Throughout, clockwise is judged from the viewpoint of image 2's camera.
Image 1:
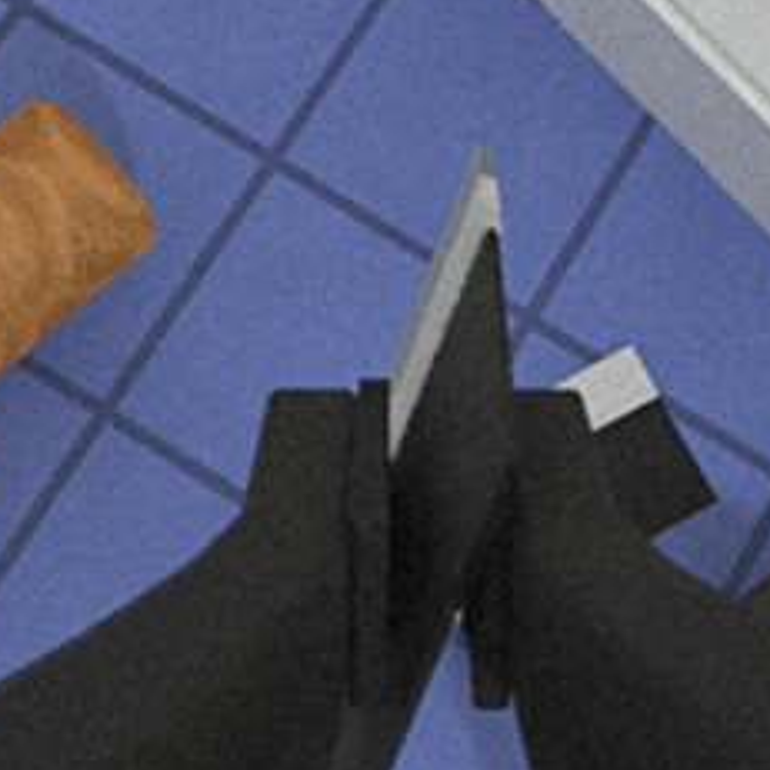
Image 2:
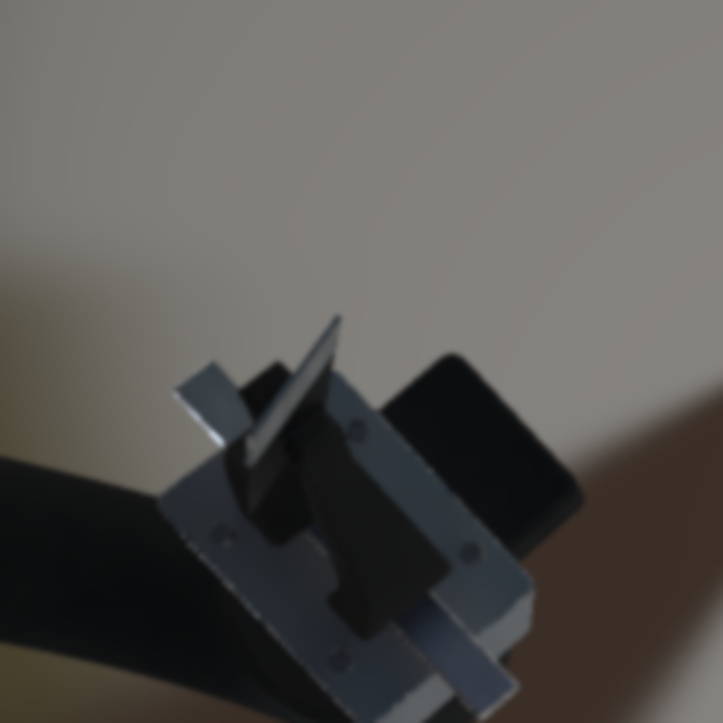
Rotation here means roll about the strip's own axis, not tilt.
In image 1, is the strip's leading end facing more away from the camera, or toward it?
Away

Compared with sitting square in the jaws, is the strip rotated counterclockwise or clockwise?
Counterclockwise

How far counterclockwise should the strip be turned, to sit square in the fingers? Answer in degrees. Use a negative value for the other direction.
-19.5
